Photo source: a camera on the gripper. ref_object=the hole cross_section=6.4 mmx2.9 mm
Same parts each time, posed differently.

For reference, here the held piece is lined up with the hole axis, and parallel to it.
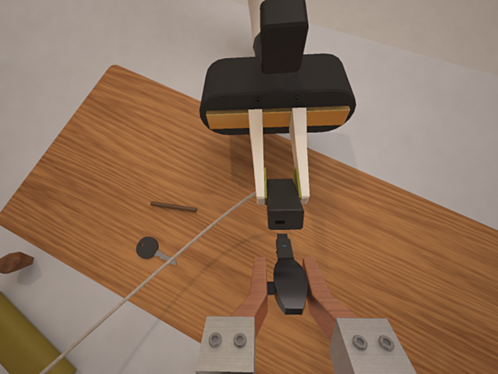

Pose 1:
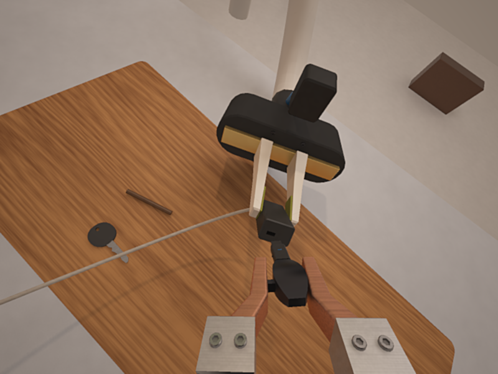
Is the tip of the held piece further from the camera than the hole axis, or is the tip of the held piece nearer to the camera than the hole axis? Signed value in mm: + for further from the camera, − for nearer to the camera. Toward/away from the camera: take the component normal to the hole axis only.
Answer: -2.5
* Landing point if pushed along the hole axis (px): (272,229)
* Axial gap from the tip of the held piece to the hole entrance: 18.7 mm

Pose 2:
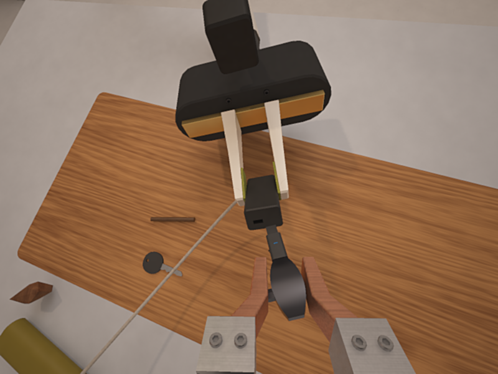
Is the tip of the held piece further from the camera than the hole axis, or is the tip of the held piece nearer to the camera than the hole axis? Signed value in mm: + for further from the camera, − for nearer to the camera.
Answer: -3.3
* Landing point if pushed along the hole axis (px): (269,217)
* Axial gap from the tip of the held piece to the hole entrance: 10.5 mm

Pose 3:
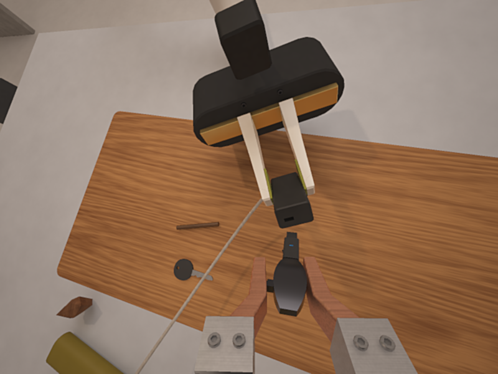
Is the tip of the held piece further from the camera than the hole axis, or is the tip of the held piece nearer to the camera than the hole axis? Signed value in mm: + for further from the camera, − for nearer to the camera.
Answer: 1.3
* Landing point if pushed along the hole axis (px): (289,220)
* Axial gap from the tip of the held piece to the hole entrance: 13.2 mm

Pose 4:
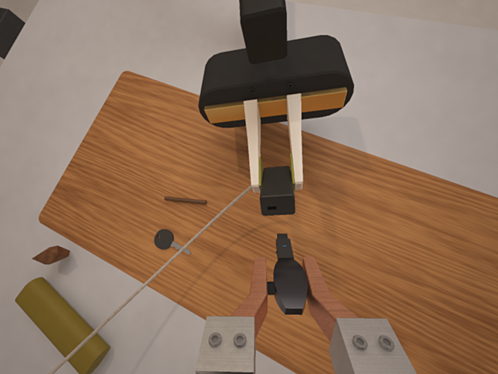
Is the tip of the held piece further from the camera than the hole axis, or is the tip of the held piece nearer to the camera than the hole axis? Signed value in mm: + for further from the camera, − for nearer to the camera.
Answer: 5.6
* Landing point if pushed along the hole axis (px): (281,214)
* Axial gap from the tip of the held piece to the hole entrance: 20.9 mm
